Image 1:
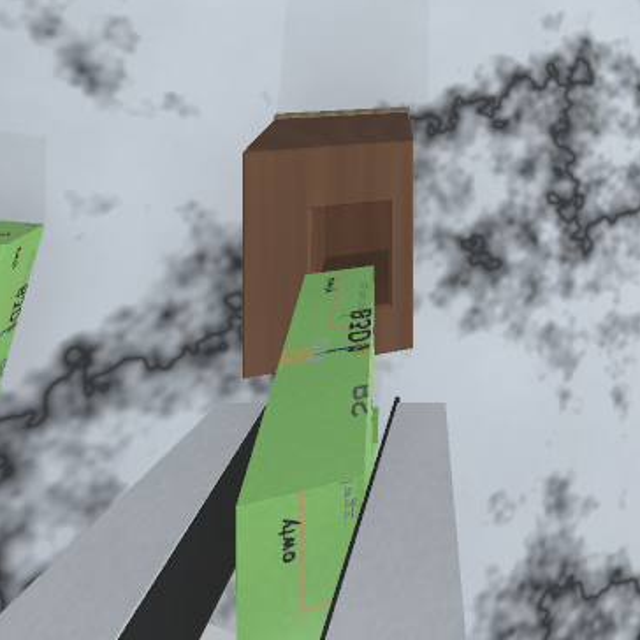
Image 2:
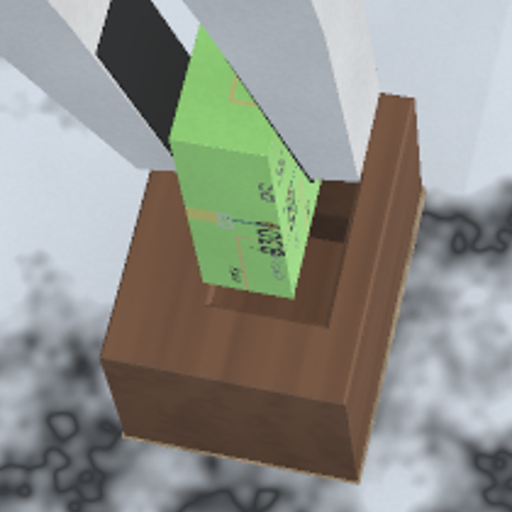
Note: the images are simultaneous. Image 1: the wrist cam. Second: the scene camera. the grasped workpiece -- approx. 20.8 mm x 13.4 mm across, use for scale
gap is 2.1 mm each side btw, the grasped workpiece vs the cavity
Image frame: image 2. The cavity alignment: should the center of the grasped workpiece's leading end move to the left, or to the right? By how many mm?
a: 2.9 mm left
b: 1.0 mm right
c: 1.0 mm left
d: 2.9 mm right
d

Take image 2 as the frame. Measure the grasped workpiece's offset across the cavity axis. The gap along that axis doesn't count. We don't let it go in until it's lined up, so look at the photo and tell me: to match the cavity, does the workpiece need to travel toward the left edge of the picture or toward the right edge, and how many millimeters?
Toward the right edge, 2.9 mm
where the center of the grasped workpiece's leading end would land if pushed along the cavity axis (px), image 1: (346, 280)
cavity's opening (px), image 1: (350, 258)
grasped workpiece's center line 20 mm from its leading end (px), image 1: (329, 394)
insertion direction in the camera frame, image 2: [0.10, 0.52, 0.85]

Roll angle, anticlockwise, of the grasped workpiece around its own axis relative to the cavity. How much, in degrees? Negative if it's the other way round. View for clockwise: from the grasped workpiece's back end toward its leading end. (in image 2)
0
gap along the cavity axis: 14.7 mm
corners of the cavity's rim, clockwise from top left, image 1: (311, 210), (389, 202), (388, 305), (311, 317)
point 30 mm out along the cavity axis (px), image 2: (270, 151)
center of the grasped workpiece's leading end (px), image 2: (263, 226)

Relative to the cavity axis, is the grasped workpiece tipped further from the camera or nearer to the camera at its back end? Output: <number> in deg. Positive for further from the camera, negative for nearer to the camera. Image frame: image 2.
0
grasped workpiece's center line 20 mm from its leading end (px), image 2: (252, 167)
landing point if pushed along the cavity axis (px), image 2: (271, 266)

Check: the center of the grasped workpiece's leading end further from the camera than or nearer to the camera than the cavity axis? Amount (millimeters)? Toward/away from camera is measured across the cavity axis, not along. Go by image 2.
4.3 mm nearer

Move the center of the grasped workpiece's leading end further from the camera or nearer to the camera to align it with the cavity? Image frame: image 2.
further
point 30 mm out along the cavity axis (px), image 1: (338, 344)
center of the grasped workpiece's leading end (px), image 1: (340, 319)
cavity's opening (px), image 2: (285, 237)
